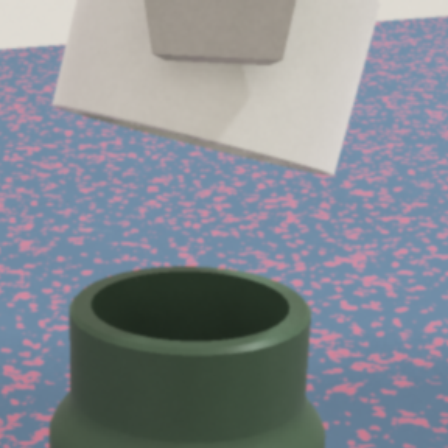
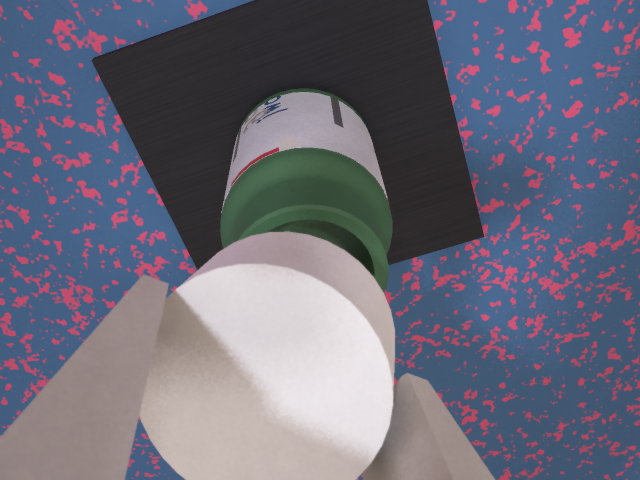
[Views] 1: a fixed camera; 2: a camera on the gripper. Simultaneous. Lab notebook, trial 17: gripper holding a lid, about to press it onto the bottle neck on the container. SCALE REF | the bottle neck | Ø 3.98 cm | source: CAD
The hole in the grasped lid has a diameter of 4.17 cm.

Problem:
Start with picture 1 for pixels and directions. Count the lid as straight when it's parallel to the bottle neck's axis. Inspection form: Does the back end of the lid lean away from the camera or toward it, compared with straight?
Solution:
The back end leans 15° away from the camera.

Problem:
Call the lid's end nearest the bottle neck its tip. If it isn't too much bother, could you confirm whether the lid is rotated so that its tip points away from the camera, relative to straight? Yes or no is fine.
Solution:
No

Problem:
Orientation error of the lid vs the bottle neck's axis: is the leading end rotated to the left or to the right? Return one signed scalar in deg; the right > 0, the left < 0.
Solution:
-13

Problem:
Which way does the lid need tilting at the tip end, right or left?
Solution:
Right

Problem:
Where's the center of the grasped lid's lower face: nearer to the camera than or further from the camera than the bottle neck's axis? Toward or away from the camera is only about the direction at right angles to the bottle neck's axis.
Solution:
Further

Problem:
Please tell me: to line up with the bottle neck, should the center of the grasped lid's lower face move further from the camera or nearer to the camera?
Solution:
Nearer
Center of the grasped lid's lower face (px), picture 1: [192, 141]
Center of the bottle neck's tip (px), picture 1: [190, 304]
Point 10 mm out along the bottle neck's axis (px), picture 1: [191, 245]
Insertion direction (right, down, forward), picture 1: [0.00, 0.90, 0.43]
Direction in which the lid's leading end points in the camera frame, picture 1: [-0.24, 0.95, 0.19]
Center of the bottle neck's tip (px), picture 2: [308, 277]
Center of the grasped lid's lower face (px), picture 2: [286, 337]
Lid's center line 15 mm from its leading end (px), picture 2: [272, 365]
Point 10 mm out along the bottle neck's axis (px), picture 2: [309, 301]
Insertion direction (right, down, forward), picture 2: [-0.04, -0.50, 0.87]
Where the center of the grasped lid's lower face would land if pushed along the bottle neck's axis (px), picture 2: [286, 272]
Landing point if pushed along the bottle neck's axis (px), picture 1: [188, 292]
